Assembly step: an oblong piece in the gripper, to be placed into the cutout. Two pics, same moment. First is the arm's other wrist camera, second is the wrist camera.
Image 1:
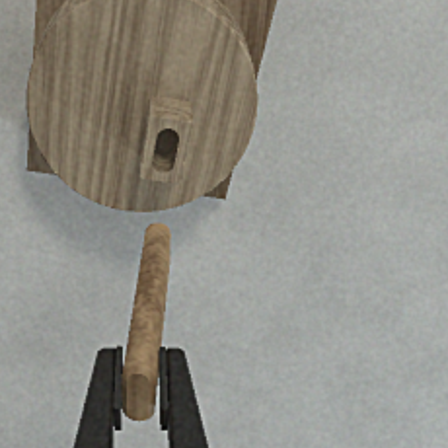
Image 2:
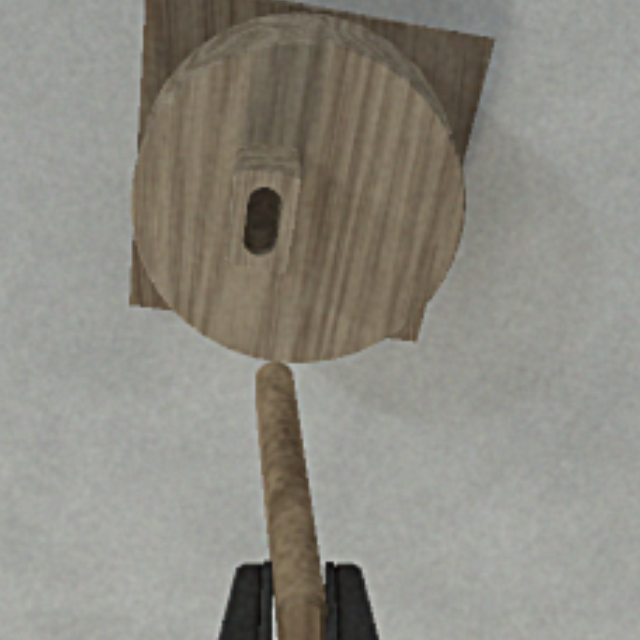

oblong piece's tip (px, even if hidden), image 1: (157, 246)
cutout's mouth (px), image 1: (165, 151)
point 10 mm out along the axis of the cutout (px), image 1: (165, 163)
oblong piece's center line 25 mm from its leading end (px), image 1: (151, 294)
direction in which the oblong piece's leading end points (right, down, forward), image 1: [0.09, -0.63, 0.77]
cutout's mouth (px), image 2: (262, 222)
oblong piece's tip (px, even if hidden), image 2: (274, 394)
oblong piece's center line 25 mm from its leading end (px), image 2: (283, 471)
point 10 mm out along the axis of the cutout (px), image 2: (261, 239)
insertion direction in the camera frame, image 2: [-0.01, -0.67, 0.74]
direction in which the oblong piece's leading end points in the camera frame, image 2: [-0.08, -0.69, 0.72]
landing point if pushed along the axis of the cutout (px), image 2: (274, 239)
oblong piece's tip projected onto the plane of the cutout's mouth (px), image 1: (157, 139)
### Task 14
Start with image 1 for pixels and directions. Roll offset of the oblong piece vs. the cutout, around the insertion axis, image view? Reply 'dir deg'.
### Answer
ccw 9
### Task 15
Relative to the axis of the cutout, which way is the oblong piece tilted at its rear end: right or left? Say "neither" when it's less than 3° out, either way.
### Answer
left
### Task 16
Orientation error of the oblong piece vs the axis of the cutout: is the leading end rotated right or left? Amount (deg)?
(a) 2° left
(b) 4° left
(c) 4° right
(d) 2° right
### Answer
c
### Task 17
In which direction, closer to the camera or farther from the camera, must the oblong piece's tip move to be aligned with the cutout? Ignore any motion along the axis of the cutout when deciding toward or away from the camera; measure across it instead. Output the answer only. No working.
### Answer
farther
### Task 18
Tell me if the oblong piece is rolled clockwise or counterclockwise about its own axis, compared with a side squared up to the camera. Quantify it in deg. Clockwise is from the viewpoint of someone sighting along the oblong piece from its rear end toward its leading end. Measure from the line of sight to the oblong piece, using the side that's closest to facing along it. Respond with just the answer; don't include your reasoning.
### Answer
5° counterclockwise
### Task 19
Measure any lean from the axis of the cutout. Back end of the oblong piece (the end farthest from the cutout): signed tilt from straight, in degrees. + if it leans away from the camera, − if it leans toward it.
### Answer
-2°
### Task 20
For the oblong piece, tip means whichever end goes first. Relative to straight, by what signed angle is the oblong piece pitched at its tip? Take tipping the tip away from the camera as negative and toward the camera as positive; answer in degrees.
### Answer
-2°
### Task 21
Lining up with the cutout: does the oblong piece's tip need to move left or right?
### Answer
right
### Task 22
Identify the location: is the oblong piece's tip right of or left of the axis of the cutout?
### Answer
left
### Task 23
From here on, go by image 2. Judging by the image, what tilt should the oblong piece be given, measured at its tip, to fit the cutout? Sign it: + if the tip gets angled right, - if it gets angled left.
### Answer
4°
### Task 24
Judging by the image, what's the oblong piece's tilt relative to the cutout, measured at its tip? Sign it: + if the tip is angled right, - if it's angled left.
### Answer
-4°
